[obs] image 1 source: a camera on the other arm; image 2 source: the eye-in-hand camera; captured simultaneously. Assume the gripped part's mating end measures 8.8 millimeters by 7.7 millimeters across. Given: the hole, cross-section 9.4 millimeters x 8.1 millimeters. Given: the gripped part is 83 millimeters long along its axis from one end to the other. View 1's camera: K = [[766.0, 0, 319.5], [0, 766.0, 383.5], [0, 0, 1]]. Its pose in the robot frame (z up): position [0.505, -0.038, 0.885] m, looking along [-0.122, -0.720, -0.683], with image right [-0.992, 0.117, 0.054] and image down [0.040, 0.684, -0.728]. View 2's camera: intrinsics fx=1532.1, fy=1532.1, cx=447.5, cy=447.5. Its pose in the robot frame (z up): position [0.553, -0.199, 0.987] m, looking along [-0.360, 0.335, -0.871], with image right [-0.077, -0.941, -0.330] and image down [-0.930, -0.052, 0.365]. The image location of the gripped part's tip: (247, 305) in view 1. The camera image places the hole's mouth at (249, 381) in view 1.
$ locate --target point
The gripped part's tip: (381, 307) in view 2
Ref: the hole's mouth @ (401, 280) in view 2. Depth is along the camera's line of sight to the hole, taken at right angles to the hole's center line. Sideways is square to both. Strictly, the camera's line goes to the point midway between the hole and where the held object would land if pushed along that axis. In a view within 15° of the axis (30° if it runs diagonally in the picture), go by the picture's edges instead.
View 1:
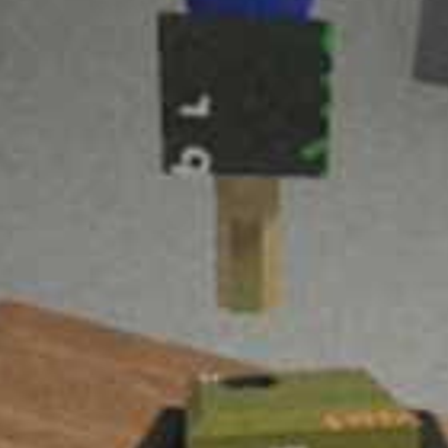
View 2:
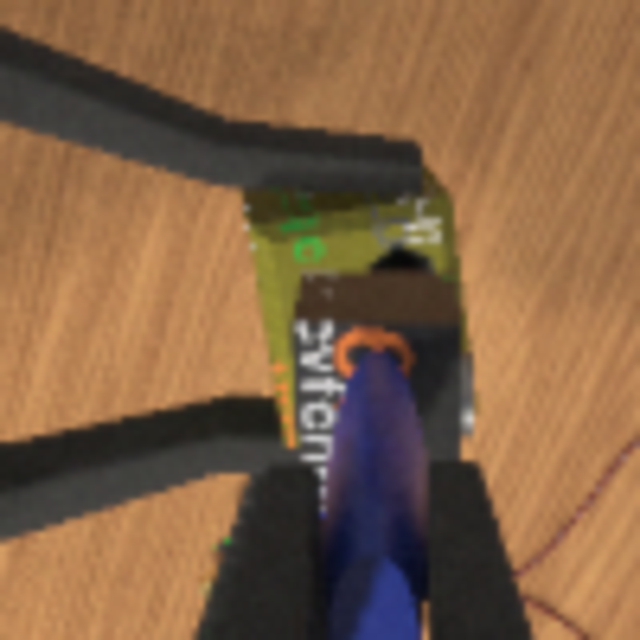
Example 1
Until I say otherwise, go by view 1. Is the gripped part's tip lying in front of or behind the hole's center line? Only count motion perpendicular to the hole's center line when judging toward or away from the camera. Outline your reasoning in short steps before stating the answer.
View 1: tip at (247, 305), hole at (249, 381)
View 2: tip at (381, 307), hole at (401, 280)
Let g be the gap along the axis, d the offset away from view 1's camera, and s the offset to the right in view 1
s ≈ 0.0 mm
In view 1 it looks 11.0 mm out along the axis: 0.97 g + 0.24 d = 11.0
In view 2 it looks -3.9 mm across the axis (right is positive): 0.9 d - 0.43 s = -3.9
Solving: g = 12.4 mm, d = -4.3 mm
=> in front
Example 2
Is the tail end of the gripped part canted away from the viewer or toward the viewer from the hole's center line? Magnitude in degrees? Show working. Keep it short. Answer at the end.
If it were straight, the gripped part would be seen about 81° from end-on
It's seen about 74° from end-on
Its tail end leans 81 - 74 = 7° toward the viewer, so its tip points away from the viewer
=> toward, 7 degrees
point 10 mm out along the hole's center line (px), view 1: (247, 317)
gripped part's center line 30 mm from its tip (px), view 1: (248, 83)
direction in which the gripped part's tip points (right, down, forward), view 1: [-0.04, 0.93, 0.37]
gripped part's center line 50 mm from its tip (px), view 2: (377, 467)
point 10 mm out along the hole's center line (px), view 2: (412, 299)
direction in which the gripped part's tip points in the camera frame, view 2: [-0.03, -0.39, 0.92]
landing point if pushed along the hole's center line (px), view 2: (369, 283)
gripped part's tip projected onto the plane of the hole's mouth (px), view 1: (249, 388)
